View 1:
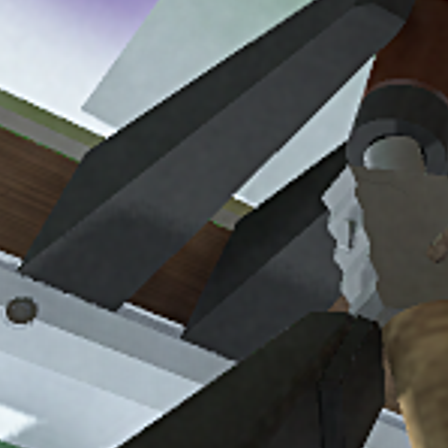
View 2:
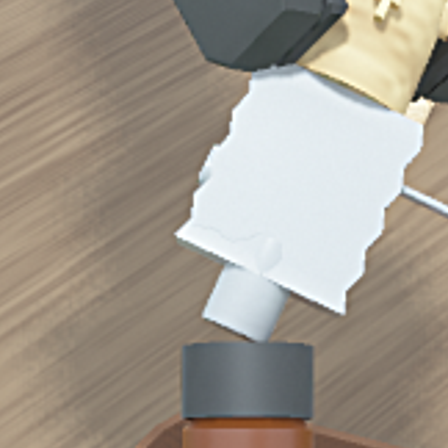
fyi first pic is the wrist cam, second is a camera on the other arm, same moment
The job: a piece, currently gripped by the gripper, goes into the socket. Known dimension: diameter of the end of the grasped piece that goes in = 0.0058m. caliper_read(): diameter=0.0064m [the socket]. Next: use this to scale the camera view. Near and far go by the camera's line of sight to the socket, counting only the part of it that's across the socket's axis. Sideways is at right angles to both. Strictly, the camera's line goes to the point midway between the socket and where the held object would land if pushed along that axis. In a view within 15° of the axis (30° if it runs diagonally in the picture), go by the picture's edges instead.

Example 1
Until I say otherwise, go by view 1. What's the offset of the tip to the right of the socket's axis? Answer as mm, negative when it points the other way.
-0.6
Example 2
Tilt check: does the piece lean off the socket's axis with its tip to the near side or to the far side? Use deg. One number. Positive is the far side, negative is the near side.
-9
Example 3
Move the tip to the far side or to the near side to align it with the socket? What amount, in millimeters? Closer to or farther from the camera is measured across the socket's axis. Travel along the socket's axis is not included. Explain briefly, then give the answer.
View 1: tip at (391, 151), socket at (396, 156)
View 2: tip at (233, 331), socket at (248, 346)
Let g be the gap along the axis, d the offset away from view 1's camera, and s the offset to the right in view 1
s ≈ -0.6 mm
In view 1 it looks -0.4 mm out along the axis: 0.7 g + 0.72 d = -0.4
In view 2 it looks 1.2 mm out along the axis: 1.0 g + 0.08 d - 0.03 s = 1.2
Solving: g = 1.3 mm, d = -1.8 mm
So: far side, 1.8 mm
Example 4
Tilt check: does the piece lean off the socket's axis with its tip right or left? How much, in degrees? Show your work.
Tip at (391, 151)
20 mm back along its center line: (431, 315)
If it were straight, that would be at (351, 293)
The difference has a component of 84.5 px right
At about 10.66 px/mm, that's 84.5 / 10.66 = 7.9 mm
Its back end leans asin(7.9 / 20) = 23° that way, so its tip points left
So: left, 23 deg
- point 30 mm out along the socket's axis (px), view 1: (334, 379)
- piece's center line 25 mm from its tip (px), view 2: (364, 50)
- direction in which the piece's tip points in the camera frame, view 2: [-0.42, 0.91, 0.04]
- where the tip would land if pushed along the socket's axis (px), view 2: (233, 348)
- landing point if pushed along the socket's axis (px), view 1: (394, 143)
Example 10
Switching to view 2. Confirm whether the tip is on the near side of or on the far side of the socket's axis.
far side
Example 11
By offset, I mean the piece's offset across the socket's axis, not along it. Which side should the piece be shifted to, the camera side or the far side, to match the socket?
The camera side, 1.5 mm.
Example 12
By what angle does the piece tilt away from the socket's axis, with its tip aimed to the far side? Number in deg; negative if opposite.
1
